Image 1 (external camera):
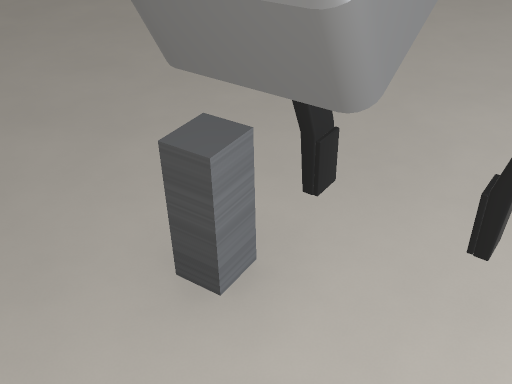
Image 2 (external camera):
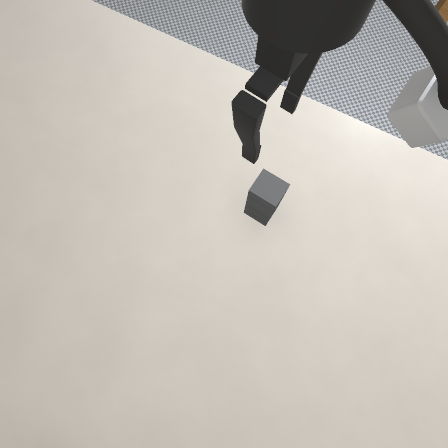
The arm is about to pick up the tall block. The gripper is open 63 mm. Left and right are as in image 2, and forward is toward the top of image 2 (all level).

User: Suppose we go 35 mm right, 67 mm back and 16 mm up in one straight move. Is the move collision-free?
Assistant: No
